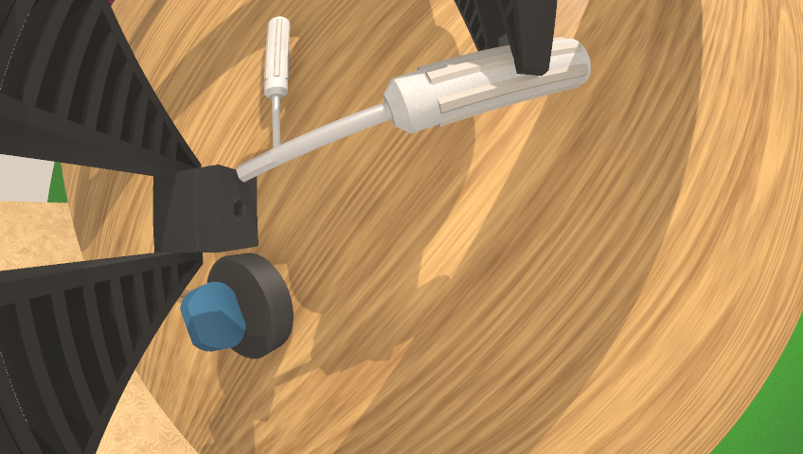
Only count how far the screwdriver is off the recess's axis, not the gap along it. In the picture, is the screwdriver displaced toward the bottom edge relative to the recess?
No
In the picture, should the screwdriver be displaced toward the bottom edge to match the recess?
Yes
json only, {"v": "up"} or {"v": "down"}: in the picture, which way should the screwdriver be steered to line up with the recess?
{"v": "down"}
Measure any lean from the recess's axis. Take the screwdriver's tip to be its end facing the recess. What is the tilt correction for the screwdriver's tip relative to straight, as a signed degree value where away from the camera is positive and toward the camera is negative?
+6°
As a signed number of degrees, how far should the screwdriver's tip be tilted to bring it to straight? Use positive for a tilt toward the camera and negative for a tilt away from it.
-6°
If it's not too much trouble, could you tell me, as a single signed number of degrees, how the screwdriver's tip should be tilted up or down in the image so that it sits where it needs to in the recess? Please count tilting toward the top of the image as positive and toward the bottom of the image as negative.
+18°
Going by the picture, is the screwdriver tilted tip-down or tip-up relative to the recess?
tip-down
